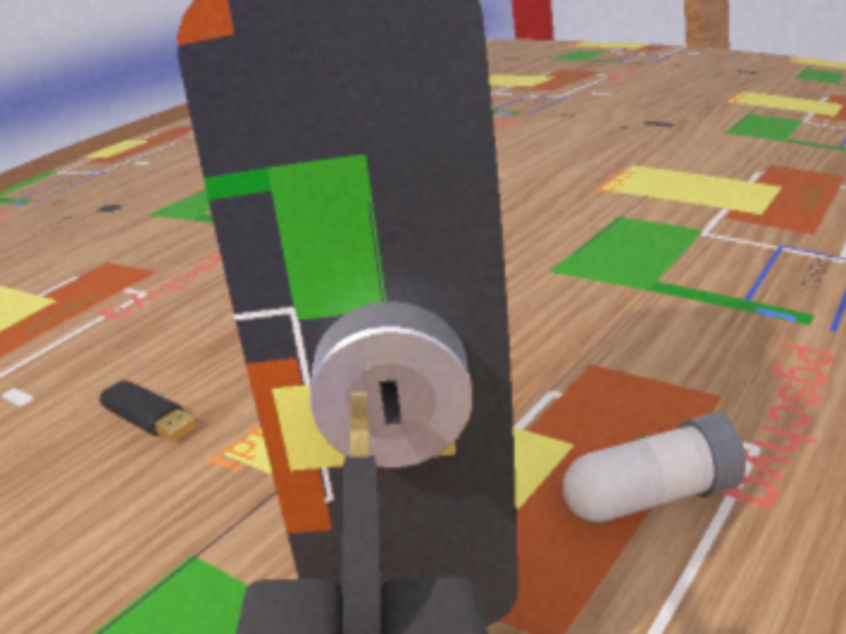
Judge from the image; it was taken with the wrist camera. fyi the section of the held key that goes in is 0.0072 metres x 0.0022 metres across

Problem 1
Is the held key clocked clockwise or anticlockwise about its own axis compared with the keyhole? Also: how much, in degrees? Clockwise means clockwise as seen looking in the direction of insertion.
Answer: Clockwise, 7°
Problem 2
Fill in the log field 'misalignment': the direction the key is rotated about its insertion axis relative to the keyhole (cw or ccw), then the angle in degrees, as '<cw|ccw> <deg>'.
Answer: cw 7
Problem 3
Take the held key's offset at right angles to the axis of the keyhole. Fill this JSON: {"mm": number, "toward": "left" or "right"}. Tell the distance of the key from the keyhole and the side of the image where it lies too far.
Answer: {"mm": 5, "toward": "left"}
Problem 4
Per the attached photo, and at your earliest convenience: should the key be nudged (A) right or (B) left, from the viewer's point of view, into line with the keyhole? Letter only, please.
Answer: A
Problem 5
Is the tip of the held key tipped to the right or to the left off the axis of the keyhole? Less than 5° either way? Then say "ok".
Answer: ok
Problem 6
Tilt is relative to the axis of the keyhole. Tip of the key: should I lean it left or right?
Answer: Right.
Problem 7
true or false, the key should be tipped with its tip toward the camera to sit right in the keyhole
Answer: false
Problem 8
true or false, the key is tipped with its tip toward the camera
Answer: true
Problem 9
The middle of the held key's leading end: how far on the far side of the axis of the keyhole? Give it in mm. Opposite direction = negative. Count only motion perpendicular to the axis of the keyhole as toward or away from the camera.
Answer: -4
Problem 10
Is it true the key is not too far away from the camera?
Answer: Yes
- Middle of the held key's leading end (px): x=359, y=398
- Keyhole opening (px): x=390, y=402
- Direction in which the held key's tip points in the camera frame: [0.00, -0.58, 0.82]
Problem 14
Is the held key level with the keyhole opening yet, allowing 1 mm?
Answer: No
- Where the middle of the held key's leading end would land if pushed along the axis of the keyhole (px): x=360, y=378
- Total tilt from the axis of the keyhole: 3°
